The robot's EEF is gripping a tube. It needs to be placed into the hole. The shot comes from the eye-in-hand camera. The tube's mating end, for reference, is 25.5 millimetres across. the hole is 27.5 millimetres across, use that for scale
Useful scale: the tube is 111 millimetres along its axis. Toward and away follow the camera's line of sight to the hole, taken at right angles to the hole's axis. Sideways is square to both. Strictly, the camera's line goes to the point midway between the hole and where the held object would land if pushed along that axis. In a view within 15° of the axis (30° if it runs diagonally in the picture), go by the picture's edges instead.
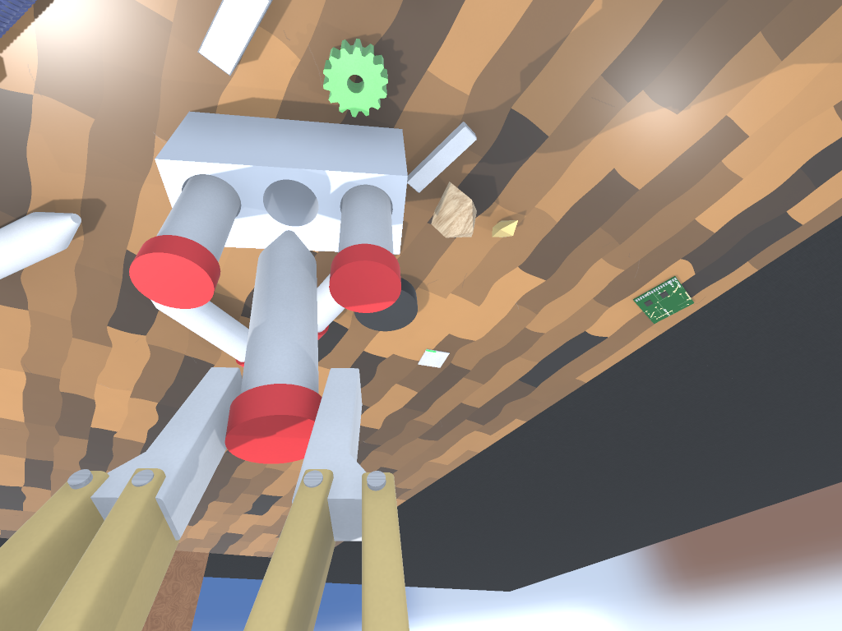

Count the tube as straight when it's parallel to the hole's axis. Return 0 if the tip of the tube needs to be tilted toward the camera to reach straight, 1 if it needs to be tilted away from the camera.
0
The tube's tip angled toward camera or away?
away
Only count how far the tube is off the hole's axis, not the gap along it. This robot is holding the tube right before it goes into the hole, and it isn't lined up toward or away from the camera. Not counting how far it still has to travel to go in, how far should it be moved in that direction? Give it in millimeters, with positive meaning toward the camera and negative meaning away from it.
+5.1 mm
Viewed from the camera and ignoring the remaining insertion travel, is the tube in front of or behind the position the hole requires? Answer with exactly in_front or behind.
behind
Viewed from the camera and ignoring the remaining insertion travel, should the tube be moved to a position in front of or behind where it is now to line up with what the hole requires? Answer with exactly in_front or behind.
in_front
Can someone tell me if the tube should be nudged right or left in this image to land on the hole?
It should be nudged left.
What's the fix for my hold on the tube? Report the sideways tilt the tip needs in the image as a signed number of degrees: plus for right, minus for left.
5°
